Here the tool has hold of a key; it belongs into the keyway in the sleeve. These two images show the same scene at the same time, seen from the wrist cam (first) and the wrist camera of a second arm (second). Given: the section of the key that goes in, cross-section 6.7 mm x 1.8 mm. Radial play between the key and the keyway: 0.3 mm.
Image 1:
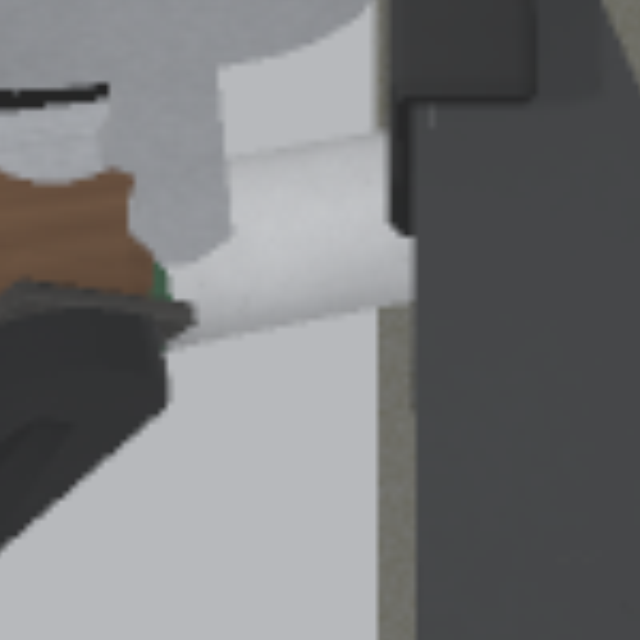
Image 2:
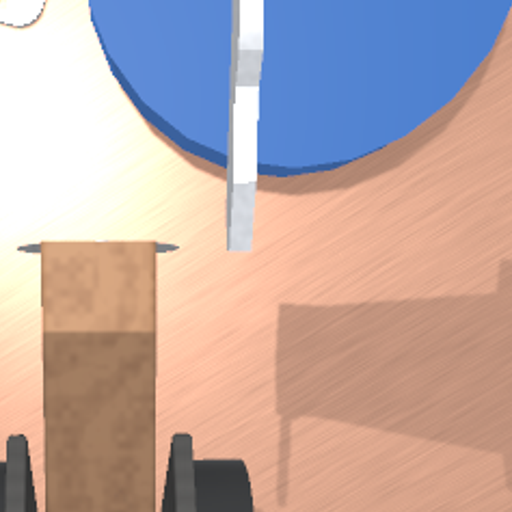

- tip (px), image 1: [176, 251]
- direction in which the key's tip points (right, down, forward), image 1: [-0.02, 0.49, 0.87]
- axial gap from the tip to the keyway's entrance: 0 mm
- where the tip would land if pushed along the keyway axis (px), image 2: [239, 254]
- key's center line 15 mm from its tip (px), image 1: [160, 137]
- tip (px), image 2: [239, 251]
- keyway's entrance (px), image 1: [52, 87]
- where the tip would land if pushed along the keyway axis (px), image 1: [176, 253]
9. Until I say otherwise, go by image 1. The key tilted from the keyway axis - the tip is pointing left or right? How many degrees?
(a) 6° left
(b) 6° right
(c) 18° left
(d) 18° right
b
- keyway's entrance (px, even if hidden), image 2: [97, 249]
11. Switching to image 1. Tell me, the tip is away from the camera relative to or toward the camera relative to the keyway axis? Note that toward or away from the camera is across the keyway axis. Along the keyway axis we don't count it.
toward
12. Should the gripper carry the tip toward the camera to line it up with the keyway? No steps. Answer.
no
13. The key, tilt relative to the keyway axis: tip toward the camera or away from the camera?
away
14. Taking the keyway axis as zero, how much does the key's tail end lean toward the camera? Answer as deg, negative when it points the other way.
+2
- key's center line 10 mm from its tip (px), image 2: [243, 121]
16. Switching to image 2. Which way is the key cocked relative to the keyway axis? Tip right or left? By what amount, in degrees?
left, 1°
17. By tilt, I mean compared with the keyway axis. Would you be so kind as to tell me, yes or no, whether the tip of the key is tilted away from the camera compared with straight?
Yes
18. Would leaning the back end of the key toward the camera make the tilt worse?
Yes
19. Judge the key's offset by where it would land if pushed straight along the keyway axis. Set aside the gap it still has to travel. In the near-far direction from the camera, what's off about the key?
It's too far from the camera.
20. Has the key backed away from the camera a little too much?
Yes
